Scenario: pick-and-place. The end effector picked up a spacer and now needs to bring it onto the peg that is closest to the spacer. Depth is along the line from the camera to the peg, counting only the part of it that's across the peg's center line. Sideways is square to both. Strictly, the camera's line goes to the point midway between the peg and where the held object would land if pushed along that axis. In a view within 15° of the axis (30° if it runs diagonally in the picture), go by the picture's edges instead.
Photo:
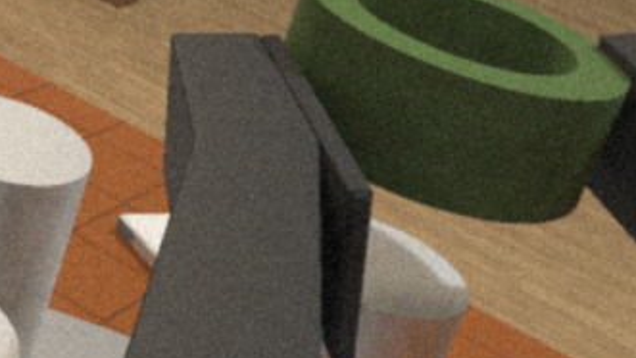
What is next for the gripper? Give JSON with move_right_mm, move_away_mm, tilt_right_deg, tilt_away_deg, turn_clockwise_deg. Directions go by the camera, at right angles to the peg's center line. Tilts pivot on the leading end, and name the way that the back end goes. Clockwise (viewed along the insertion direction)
{"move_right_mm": 0.0, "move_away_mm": 0.3, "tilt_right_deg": 0, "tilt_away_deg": 0, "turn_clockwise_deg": 0}
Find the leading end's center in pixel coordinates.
(418, 141)
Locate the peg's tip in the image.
(371, 260)
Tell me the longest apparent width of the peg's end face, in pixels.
207 px
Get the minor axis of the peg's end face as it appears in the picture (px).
83 px
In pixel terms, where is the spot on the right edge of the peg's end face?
(468, 301)
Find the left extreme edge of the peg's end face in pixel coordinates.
(277, 221)
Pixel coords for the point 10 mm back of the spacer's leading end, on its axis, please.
(449, 61)
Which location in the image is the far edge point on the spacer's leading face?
(436, 95)
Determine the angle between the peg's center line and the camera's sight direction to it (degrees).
65.2°
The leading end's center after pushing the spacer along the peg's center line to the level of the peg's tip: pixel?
(370, 261)
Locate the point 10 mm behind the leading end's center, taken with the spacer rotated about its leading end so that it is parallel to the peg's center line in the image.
(450, 61)
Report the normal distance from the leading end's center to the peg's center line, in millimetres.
0.3 mm
